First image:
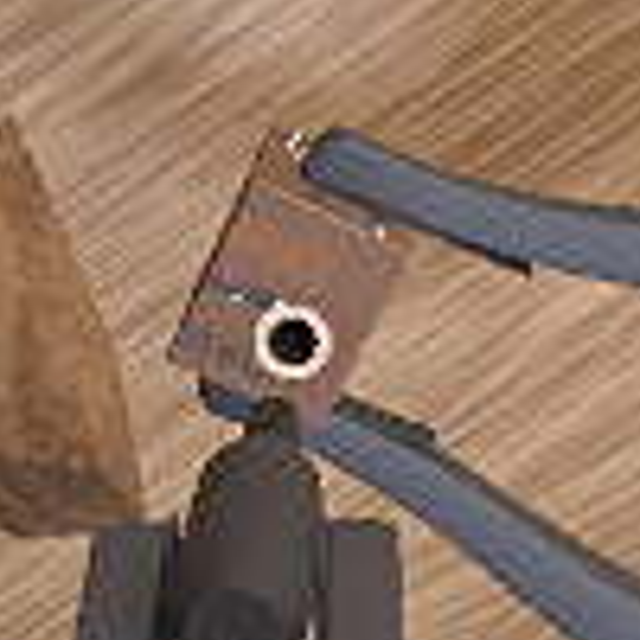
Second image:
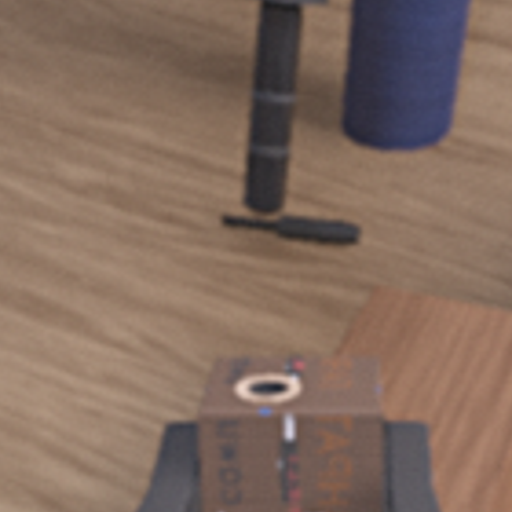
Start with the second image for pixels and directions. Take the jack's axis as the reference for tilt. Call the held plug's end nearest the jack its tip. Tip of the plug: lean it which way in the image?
Right
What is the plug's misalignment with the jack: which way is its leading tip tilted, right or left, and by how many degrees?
Left, 7 degrees
